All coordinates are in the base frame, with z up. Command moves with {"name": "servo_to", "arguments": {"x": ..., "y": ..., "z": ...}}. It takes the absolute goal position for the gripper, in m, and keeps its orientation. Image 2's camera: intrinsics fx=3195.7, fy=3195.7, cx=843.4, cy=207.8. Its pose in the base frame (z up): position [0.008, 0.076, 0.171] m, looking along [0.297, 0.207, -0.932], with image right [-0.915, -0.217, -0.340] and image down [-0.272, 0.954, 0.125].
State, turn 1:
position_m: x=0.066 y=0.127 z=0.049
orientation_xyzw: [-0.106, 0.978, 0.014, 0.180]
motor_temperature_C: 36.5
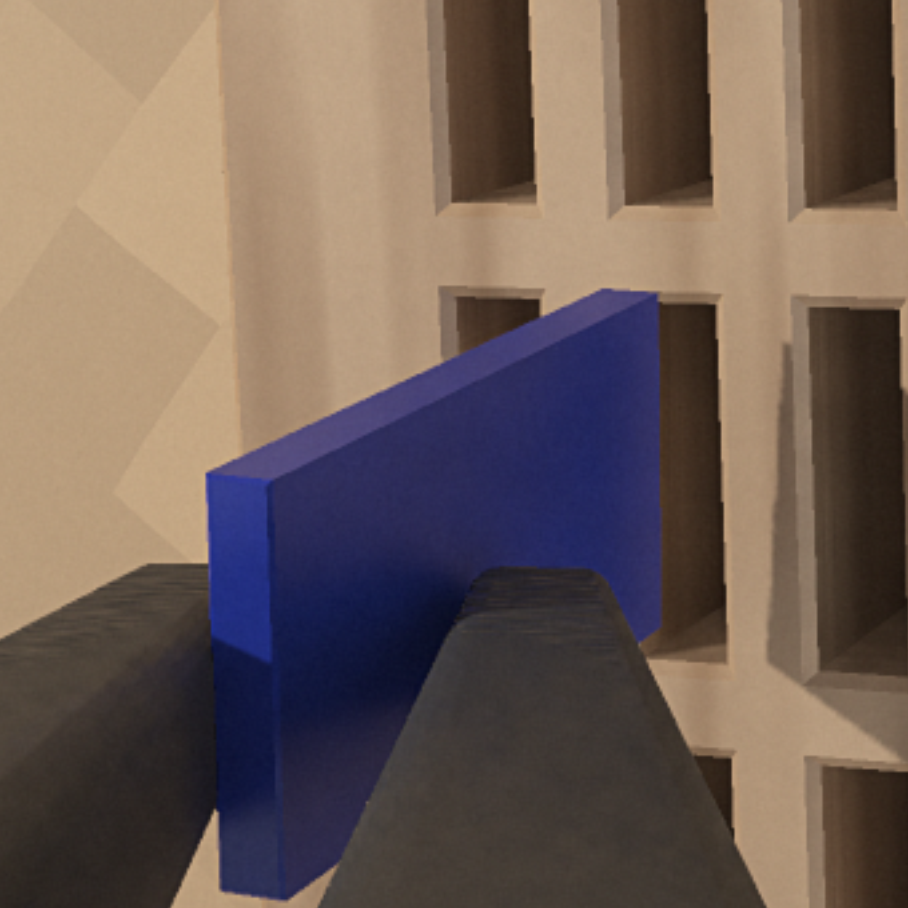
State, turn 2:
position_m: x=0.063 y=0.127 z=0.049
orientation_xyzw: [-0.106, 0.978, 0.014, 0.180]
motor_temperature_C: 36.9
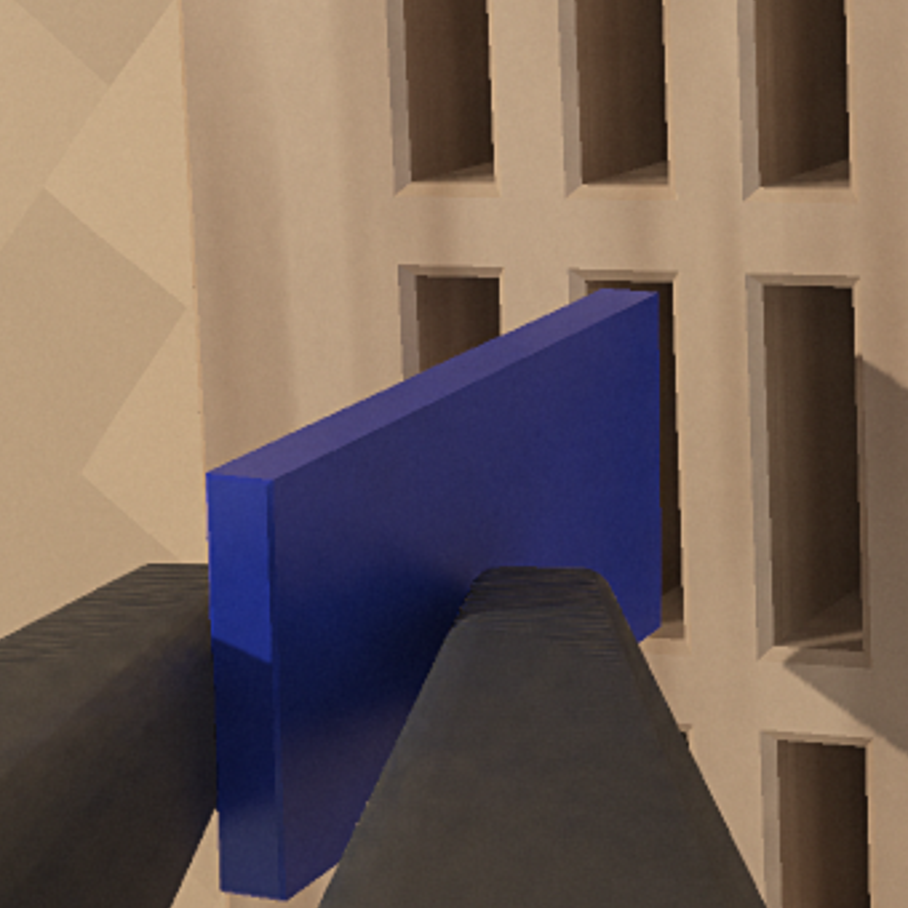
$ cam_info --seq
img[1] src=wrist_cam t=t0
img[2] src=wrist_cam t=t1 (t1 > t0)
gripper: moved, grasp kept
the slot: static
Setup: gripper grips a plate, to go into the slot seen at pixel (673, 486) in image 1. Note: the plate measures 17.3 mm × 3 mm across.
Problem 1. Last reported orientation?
[-0.106, 0.978, 0.014, 0.180]

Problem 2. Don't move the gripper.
{"name": "servo_to", "arguments": {"x": 0.063, "y": 0.127, "z": 0.049}}

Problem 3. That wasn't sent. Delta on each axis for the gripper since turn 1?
x=-0.003 y=0.000 z=0.000
